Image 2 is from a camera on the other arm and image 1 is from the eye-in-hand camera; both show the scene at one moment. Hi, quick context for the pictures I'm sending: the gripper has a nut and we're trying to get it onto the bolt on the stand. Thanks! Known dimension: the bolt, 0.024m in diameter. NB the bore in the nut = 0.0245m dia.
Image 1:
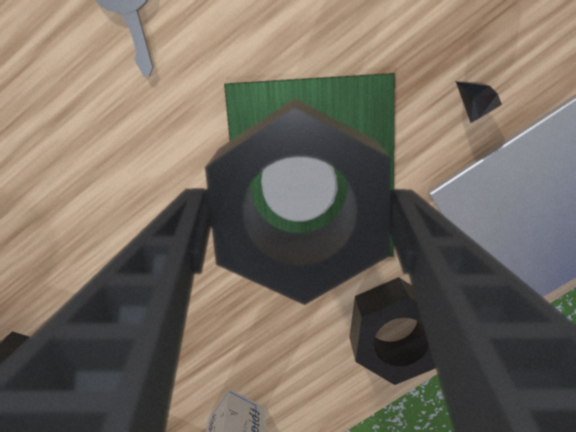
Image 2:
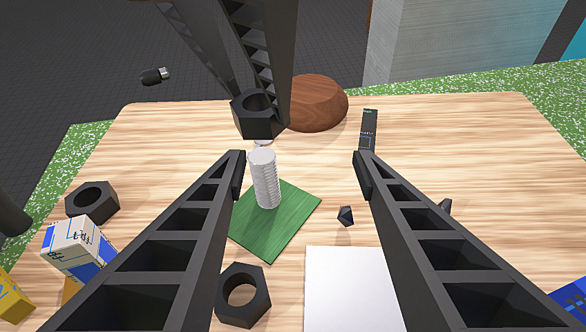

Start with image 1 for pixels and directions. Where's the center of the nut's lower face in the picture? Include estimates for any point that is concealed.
(299,187)

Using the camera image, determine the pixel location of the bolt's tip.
(299,186)

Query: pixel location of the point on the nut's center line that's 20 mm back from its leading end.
(299,212)

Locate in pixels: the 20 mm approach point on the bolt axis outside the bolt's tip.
(302,206)

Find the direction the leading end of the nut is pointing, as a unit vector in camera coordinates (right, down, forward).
[0.01, -0.32, 0.95]

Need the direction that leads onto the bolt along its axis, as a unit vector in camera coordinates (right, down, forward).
[-0.02, -0.31, 0.95]

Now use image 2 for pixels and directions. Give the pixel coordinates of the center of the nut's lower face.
(262,124)

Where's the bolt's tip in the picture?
(261,155)

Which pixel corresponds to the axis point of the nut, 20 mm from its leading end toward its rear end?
(258,102)

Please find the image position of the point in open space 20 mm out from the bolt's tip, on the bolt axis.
(258,136)

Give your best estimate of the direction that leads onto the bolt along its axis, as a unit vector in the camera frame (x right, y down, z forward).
[0.05, 0.70, 0.72]

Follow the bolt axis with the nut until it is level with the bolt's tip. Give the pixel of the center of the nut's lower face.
(266,149)

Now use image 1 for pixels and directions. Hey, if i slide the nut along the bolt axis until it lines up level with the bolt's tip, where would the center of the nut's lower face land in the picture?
(295,164)

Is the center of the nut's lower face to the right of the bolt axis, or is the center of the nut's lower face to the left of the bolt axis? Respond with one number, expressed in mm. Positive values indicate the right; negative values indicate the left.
-1.3

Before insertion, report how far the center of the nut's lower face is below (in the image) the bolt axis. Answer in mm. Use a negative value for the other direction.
-7.1

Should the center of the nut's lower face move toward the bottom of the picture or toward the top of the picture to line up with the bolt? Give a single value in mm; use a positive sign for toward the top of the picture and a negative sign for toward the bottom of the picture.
-7.1
